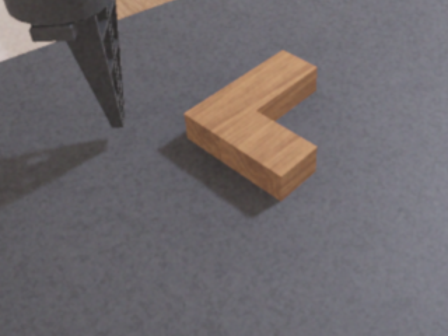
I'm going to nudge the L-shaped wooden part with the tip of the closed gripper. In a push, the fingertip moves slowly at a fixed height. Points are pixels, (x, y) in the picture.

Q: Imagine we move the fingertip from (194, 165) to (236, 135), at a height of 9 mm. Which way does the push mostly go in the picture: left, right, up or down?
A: right

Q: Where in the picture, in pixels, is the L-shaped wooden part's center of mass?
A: (258, 118)

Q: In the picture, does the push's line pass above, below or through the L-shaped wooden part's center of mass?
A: Through it

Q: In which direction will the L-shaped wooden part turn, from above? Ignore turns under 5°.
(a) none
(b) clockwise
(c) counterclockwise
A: a
